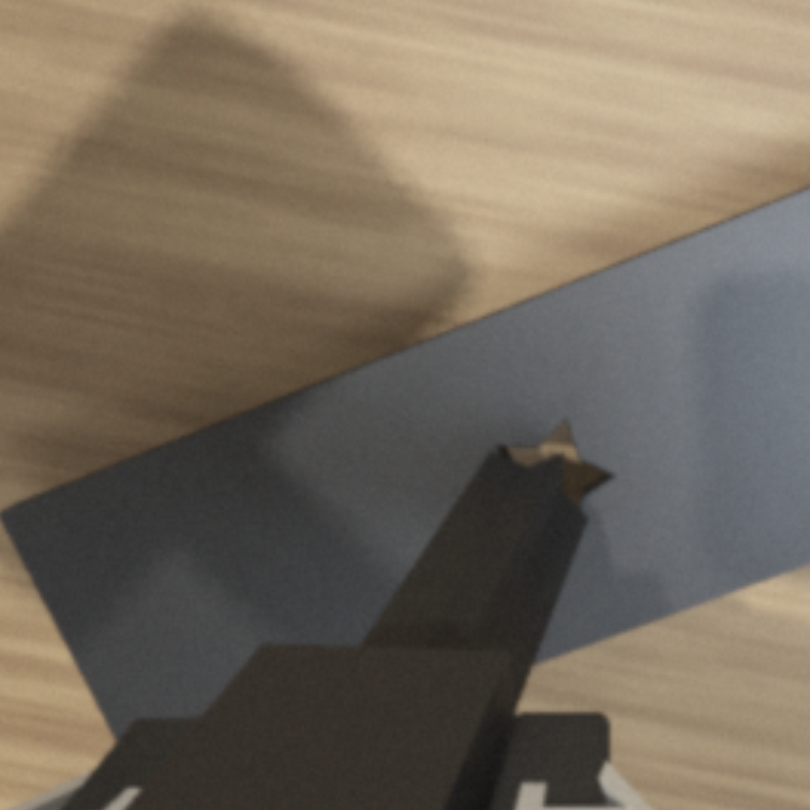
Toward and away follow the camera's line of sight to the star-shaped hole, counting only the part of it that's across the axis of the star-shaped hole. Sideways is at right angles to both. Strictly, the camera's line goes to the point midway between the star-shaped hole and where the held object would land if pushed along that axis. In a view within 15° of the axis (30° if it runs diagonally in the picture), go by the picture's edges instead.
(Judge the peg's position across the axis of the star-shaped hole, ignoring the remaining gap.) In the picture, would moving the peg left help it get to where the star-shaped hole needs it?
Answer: No
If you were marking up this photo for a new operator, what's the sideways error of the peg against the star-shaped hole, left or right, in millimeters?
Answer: Left, 2 mm
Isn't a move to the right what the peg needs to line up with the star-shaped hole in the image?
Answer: Yes
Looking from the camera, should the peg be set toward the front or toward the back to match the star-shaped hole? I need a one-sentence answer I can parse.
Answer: It should be set toward the front.
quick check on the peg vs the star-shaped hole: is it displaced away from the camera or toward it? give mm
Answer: away from the camera, 1 mm
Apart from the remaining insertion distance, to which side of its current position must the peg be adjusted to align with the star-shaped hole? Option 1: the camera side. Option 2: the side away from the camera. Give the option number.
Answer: 1
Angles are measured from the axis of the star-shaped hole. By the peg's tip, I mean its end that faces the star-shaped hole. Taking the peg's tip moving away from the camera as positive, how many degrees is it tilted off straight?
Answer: -6°
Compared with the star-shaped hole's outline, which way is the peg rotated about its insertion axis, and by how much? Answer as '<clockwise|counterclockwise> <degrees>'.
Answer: clockwise 21
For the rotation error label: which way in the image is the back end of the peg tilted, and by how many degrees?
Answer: Left, 3°
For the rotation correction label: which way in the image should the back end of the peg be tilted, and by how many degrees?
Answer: Right, 3°
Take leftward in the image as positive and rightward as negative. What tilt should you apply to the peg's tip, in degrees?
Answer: 3°
